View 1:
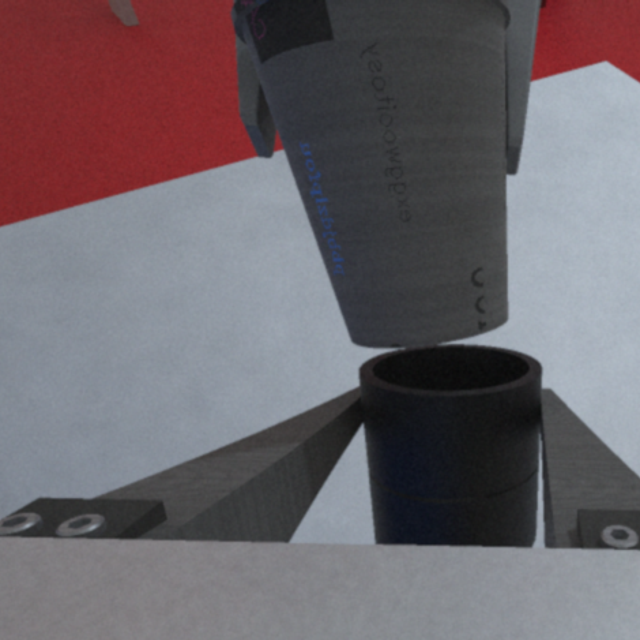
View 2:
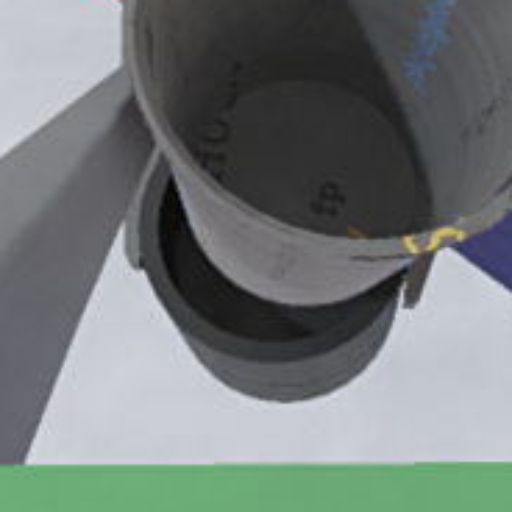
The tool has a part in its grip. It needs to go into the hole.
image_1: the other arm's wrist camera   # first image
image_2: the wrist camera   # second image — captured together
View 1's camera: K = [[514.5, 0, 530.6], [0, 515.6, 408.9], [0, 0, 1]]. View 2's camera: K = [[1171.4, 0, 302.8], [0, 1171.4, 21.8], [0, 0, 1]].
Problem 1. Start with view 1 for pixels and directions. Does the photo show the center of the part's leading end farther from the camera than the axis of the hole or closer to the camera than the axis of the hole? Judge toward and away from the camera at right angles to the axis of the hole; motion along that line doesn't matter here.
Closer

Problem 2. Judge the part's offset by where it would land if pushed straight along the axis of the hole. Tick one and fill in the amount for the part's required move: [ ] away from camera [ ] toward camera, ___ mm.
Away from camera, 3 mm

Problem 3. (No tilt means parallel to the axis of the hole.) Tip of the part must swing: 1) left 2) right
1

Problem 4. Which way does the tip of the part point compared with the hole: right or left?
Right
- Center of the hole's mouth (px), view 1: (452, 365)
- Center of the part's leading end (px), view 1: (431, 326)
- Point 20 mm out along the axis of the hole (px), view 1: (450, 295)
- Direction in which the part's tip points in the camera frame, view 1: [0.10, 0.92, 0.37]
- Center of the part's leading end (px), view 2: (303, 186)
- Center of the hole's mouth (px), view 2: (275, 221)
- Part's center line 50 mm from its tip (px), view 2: (340, 82)
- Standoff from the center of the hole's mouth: 12 mm
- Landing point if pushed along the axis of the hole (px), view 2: (304, 205)
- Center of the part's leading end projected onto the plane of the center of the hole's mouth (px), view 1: (433, 369)
